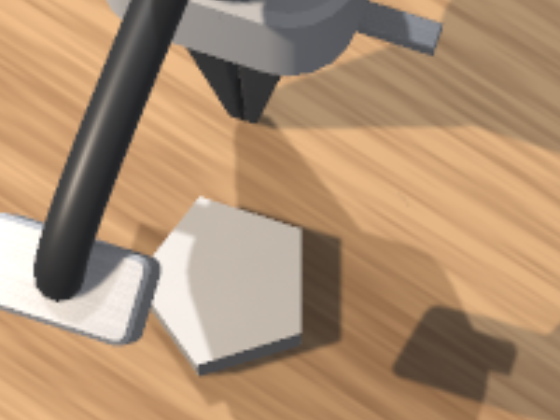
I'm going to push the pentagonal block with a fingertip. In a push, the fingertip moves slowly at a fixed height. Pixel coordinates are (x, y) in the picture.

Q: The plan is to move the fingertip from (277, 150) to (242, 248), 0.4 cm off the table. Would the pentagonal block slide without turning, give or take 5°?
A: Yes

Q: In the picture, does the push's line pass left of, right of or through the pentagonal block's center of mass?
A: Through it

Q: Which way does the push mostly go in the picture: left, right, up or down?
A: down
